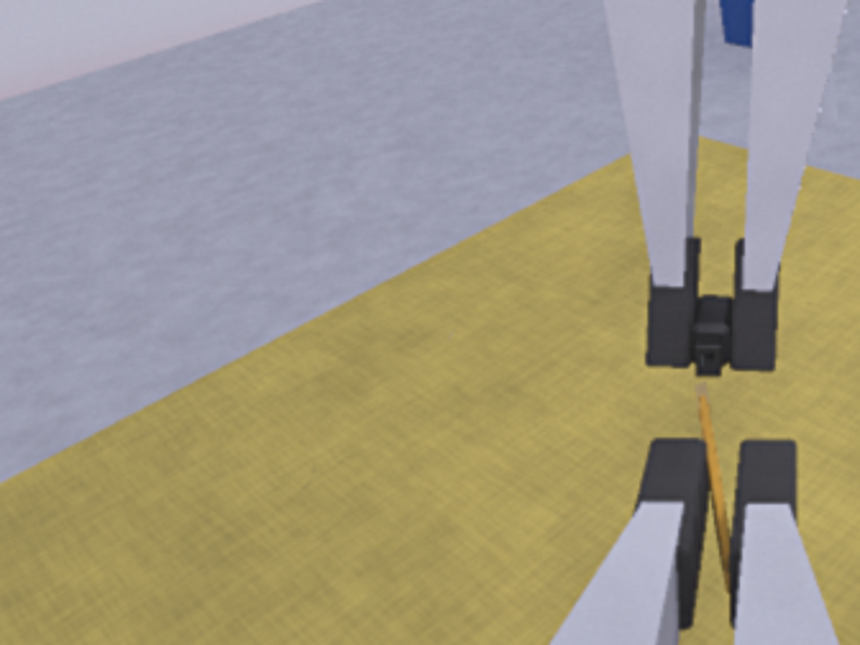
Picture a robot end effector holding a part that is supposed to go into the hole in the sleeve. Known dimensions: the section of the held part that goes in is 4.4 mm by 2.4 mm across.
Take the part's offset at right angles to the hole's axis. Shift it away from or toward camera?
Away
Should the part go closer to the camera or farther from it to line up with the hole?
Farther
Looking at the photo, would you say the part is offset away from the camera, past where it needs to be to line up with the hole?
No
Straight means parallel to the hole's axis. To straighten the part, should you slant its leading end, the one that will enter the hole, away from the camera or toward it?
away
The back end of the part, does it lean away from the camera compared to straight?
Yes
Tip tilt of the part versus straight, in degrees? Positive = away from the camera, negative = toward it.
-3°
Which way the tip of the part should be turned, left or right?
It should be turned to the right.
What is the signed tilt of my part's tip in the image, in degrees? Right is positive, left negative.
-11°
